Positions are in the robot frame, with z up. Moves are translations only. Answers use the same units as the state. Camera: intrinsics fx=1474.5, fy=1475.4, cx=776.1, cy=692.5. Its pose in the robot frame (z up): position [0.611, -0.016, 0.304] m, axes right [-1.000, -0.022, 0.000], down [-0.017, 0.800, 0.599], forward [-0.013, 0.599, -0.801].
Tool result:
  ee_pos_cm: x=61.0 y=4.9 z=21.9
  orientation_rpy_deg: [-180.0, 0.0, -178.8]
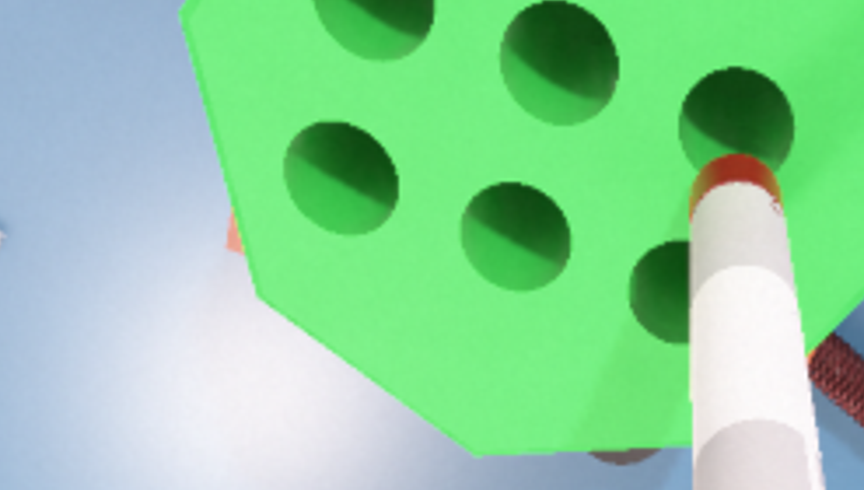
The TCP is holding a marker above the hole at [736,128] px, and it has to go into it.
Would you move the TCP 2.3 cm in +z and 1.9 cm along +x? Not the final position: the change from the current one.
x=1.9 y=0.0 z=2.3
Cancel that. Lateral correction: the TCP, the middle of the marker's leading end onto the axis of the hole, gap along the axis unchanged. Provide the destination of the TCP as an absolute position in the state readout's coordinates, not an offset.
x=61.0 y=4.1 z=21.9
